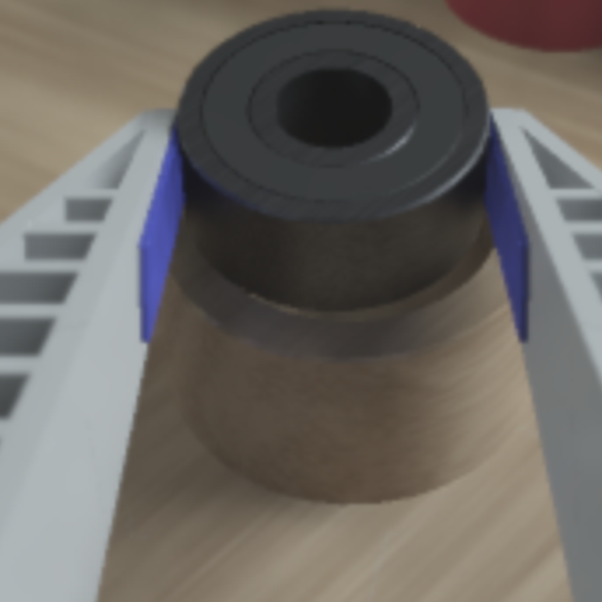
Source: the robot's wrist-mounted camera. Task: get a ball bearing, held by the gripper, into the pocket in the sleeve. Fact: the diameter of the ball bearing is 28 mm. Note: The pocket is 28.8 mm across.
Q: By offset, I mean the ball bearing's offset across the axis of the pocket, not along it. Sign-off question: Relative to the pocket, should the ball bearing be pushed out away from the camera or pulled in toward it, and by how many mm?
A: Out away from the camera, 2 mm

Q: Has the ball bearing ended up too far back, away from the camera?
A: No

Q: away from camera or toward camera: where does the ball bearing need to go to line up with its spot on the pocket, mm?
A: away from camera, 2 mm

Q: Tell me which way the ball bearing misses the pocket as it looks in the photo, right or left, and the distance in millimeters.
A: Left, 1 millimeter

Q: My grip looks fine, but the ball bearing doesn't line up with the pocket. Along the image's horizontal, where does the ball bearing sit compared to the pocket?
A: To the left of it.

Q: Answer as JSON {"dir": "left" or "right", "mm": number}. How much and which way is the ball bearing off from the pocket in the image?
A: {"dir": "left", "mm": 1}
